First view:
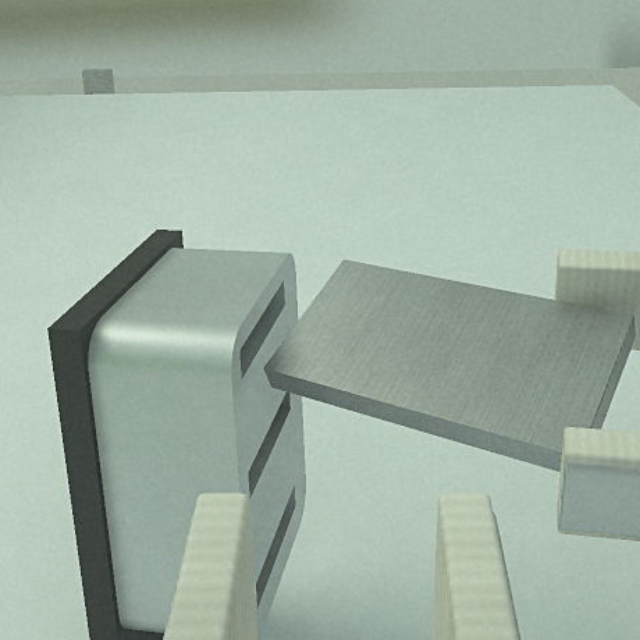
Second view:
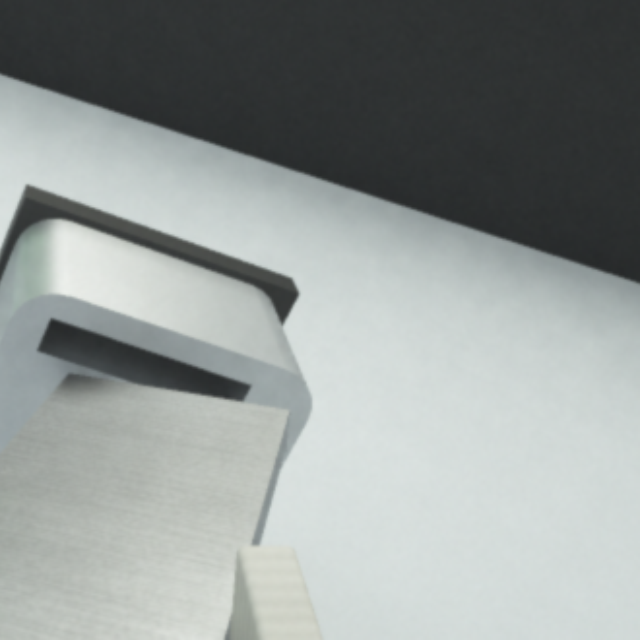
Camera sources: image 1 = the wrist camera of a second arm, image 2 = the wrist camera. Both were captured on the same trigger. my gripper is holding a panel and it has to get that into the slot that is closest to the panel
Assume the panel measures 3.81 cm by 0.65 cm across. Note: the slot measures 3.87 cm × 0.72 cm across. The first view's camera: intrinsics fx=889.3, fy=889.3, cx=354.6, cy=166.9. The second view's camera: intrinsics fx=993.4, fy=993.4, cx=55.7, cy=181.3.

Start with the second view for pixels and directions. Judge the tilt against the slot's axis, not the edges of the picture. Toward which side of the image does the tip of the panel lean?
Right
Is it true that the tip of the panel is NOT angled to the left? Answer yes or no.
yes
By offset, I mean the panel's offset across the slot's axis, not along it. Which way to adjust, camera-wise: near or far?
Near.
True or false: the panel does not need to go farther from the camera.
True
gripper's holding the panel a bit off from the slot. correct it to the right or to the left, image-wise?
to the left
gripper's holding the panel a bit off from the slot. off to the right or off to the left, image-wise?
to the right
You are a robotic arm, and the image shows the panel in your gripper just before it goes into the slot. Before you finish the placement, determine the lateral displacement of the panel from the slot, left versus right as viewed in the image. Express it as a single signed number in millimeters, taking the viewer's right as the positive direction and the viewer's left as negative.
+4 mm
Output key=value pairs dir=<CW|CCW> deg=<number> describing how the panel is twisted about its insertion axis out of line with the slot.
dir=CCW deg=21
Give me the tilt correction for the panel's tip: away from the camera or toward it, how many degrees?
Toward the camera, 13°
